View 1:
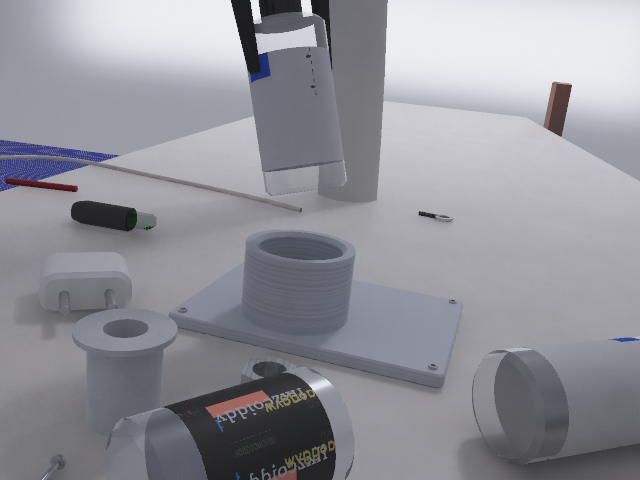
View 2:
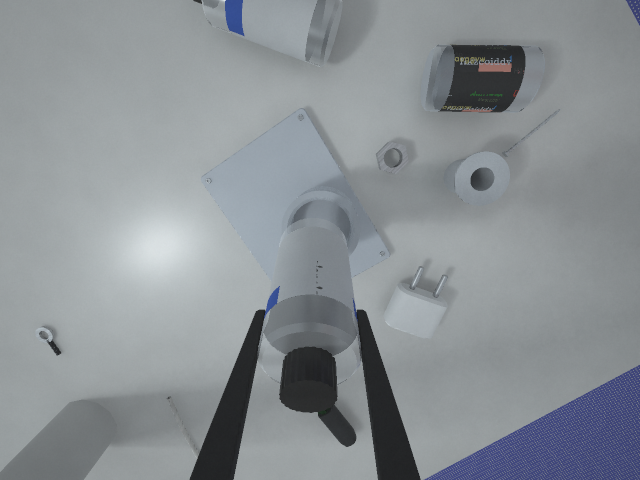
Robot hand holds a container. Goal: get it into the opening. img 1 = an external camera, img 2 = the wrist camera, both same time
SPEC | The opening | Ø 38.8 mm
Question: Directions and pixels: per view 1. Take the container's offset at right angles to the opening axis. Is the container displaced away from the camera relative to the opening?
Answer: Yes
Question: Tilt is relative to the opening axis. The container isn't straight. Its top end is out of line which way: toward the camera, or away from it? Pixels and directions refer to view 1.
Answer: away
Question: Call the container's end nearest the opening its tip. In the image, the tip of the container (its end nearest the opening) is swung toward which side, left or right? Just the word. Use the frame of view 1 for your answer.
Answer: right
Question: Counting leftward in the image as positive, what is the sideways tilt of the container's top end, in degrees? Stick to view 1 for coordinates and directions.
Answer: 14°
